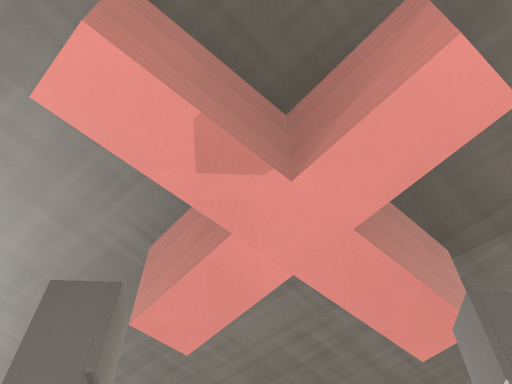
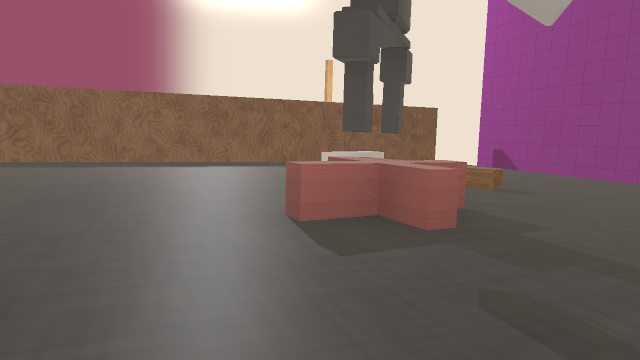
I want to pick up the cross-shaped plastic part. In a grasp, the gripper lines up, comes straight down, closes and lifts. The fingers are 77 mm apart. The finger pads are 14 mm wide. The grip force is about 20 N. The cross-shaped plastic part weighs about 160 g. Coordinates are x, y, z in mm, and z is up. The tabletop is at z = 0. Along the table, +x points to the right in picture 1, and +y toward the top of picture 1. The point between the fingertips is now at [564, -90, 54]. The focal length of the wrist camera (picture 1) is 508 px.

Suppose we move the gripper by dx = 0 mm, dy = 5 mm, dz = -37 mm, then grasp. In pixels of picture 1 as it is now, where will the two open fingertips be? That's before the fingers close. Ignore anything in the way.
[150, 191] and [420, 198]

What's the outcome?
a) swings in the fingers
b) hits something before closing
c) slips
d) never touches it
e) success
e

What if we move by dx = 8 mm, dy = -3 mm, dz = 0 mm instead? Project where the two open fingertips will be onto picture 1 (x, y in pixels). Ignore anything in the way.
[161, 310] and [488, 319]
